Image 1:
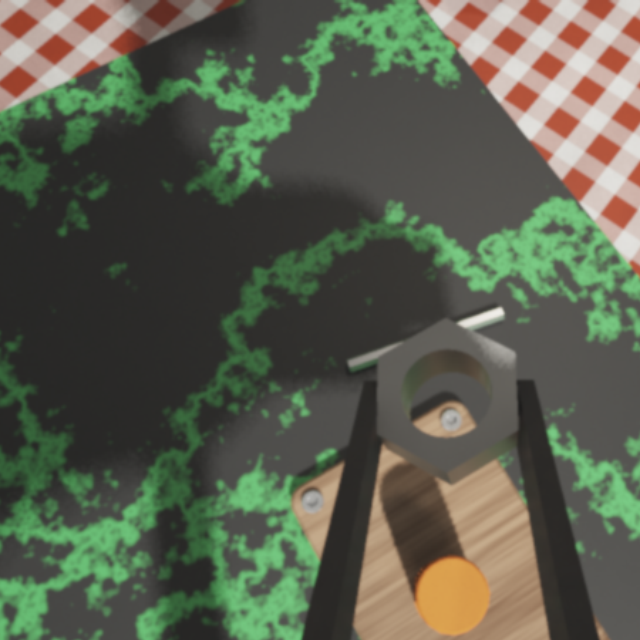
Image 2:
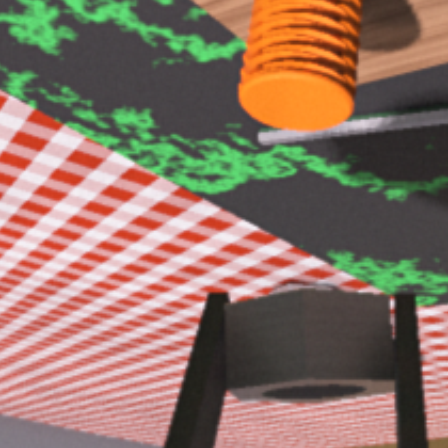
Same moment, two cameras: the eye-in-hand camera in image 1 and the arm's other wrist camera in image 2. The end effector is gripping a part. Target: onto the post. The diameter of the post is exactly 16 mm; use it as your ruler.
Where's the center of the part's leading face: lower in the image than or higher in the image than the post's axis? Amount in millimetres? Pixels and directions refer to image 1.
35.1 mm higher
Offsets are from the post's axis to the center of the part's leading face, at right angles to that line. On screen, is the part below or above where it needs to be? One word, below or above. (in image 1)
above
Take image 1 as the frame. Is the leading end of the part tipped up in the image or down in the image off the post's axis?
down
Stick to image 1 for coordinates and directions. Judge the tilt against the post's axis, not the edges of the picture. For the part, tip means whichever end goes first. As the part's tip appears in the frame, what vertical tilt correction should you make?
Tip tilted up
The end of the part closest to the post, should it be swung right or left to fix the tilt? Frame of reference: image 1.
It should be swung left.
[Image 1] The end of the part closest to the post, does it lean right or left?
It leans right.
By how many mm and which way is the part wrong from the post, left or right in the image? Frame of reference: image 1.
1.4 mm left
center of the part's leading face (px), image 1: (451, 412)
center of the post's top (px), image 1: (452, 594)
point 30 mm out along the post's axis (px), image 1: (464, 600)
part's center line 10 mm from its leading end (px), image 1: (447, 397)
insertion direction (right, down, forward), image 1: [-0.06, 0.31, 0.95]
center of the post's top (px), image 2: (295, 106)
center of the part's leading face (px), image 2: (309, 309)
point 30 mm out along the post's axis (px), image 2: (272, 324)
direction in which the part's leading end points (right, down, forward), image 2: [-0.07, -0.93, 0.36]
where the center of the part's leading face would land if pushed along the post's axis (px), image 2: (319, 207)
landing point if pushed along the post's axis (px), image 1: (446, 429)
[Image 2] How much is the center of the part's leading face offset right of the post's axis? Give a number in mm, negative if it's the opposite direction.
+5.0
